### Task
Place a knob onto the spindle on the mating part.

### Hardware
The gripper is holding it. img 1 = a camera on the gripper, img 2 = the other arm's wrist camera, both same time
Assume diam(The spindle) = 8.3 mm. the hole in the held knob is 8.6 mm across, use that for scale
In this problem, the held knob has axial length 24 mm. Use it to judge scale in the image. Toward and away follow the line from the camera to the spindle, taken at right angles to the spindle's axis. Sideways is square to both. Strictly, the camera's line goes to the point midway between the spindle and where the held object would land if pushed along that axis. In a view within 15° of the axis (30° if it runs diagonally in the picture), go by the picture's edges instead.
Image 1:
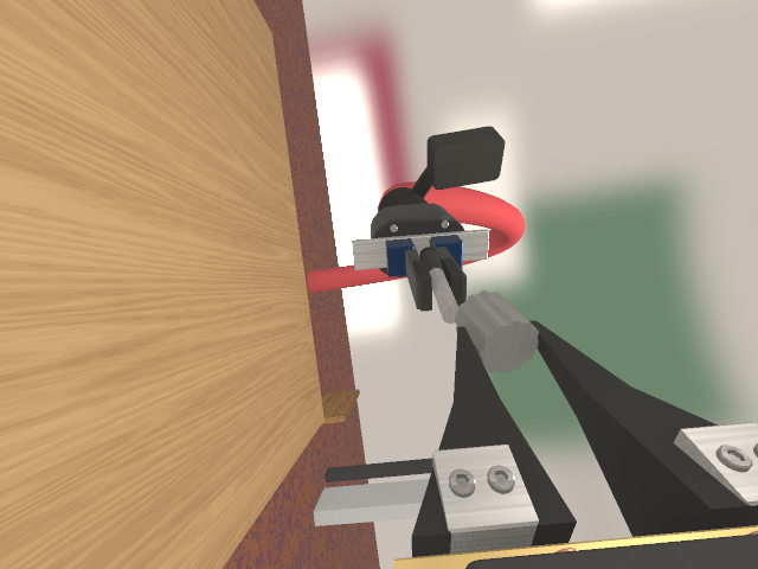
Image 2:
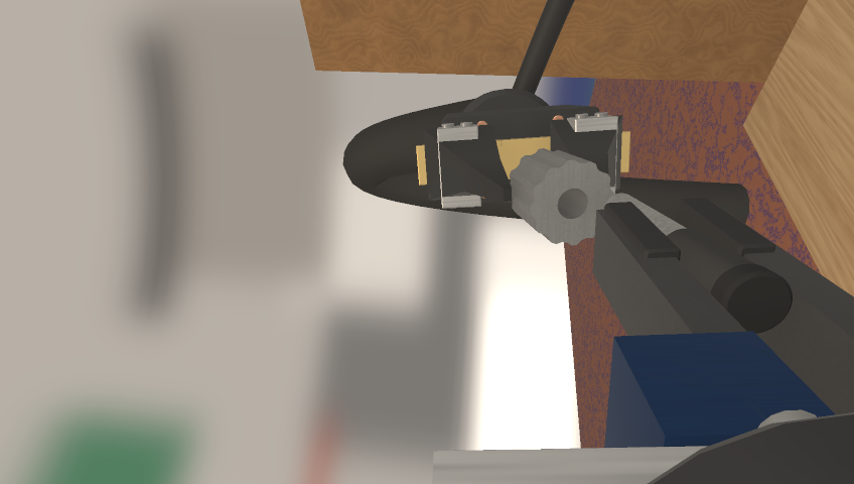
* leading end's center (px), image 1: (480, 315)
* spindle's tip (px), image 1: (451, 315)
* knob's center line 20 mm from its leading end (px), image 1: (505, 342)
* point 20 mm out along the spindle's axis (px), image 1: (463, 345)
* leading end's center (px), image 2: (572, 203)
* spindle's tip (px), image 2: (620, 208)
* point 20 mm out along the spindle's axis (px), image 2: (599, 194)
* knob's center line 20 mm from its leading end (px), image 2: (547, 188)
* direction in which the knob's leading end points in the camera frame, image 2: [0.11, 0.31, -0.94]
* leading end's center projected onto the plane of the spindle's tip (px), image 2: (575, 206)
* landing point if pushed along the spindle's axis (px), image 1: (478, 311)

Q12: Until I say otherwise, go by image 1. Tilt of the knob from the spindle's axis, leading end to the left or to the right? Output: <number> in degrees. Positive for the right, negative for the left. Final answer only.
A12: -10

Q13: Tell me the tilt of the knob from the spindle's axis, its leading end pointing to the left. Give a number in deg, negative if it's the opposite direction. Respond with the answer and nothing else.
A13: 10

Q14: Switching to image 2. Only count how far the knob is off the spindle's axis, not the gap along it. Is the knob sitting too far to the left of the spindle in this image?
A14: Yes

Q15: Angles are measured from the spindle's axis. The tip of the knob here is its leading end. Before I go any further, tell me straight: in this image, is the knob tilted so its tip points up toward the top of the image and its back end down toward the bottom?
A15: No
